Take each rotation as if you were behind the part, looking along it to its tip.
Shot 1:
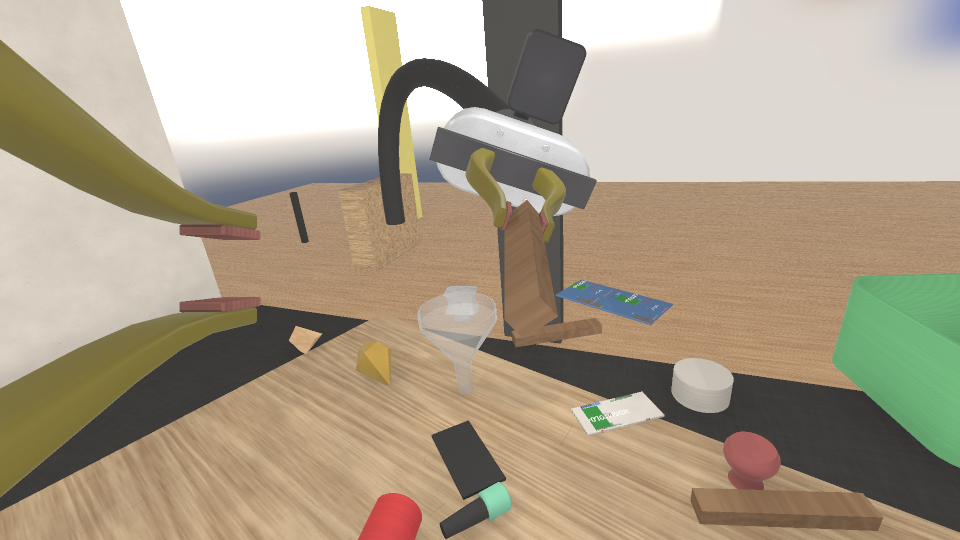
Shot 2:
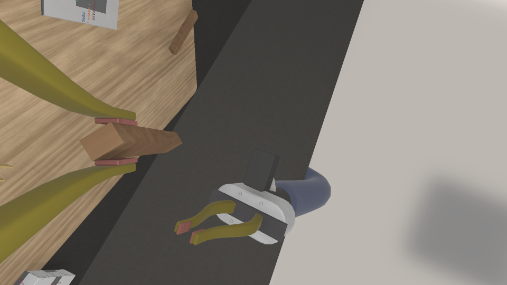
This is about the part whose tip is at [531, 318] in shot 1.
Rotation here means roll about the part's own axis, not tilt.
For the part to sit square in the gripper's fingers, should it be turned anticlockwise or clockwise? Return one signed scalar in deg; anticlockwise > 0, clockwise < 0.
-31
